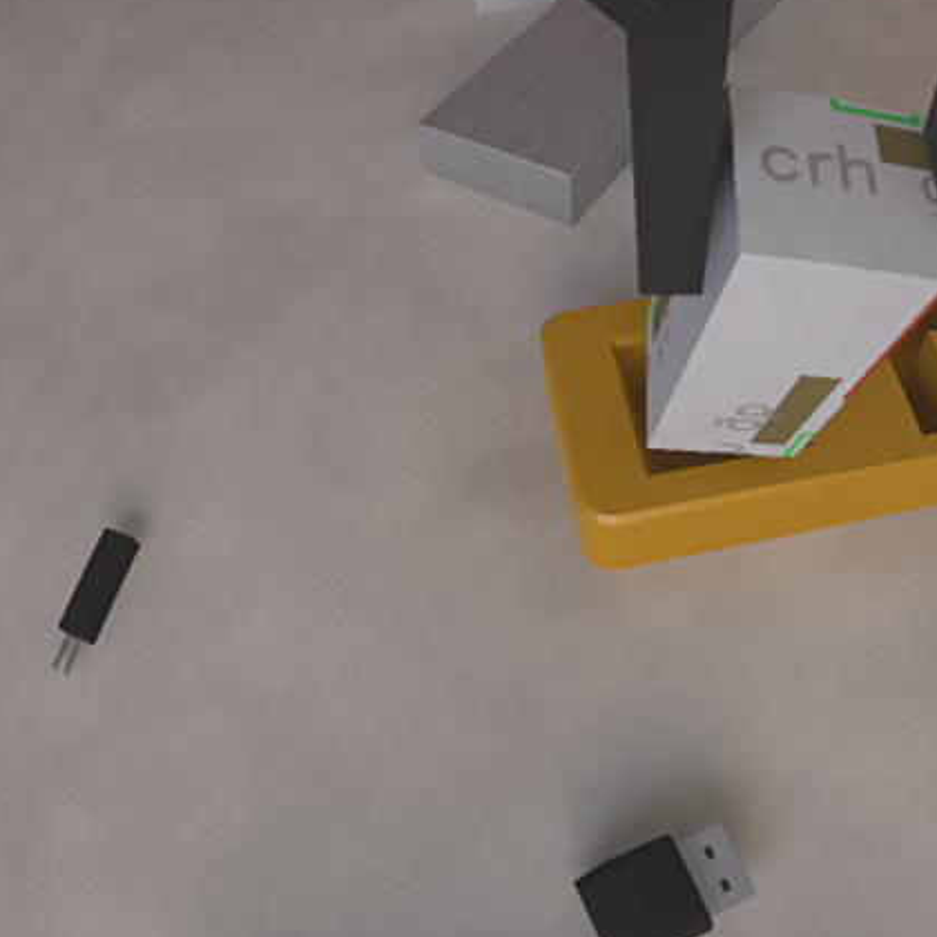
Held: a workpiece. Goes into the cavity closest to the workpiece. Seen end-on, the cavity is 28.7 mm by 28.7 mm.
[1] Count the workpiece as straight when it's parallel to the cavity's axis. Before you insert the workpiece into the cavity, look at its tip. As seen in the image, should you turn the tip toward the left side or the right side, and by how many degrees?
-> The right side, 9.2 degrees
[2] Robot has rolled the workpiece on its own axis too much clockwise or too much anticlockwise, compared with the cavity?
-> clockwise
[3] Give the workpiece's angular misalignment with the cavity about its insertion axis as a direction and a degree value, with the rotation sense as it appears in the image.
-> clockwise 12.5 deg
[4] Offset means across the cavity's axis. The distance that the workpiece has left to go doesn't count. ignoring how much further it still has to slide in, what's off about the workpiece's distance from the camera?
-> it's too close
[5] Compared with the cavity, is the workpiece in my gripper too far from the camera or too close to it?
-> It's too close to the camera.
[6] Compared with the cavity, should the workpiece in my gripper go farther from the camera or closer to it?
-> It should go farther from the camera.
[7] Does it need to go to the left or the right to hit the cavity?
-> left
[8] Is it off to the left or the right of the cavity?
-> right
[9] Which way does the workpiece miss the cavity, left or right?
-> right
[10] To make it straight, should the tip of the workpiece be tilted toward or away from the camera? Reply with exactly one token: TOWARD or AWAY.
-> TOWARD
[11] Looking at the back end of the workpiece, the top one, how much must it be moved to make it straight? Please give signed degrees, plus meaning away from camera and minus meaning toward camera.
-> +9.3°
